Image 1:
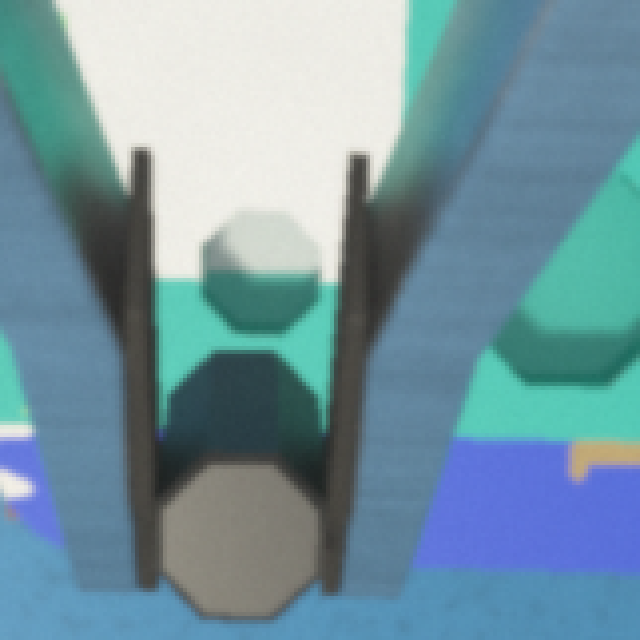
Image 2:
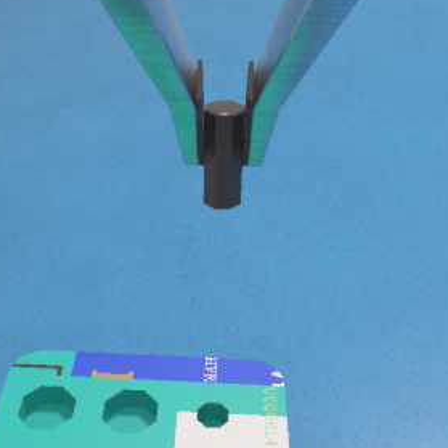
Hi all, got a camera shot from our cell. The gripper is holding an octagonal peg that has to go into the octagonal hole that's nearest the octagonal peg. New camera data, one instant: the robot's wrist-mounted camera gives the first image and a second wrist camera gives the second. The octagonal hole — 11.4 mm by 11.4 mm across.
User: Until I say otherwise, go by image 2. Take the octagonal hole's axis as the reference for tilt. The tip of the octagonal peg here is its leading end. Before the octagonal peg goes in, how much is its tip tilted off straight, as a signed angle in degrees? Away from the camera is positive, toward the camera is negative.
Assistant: -7°
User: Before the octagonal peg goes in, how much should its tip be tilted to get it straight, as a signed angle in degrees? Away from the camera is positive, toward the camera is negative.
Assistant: +7°
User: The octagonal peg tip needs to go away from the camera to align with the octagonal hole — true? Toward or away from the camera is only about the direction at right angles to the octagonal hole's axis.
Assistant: no
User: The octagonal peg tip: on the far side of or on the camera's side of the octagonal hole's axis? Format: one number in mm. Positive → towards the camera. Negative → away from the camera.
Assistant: -2.3
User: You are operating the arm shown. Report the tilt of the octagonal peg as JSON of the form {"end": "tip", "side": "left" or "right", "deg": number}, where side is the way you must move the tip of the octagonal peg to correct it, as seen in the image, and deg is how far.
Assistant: {"end": "tip", "side": "left", "deg": 2}
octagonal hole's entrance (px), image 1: (260, 273)
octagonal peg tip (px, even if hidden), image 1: (243, 424)
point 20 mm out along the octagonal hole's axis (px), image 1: (255, 292)
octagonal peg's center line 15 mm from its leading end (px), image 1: (241, 488)
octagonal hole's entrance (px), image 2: (213, 414)
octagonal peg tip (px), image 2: (222, 201)
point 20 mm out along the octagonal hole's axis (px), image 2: (215, 377)
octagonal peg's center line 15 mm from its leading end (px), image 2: (223, 148)
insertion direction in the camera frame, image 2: [-0.04, 0.75, 0.66]
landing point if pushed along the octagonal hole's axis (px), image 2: (210, 409)
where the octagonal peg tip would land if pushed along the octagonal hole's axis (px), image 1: (272, 298)
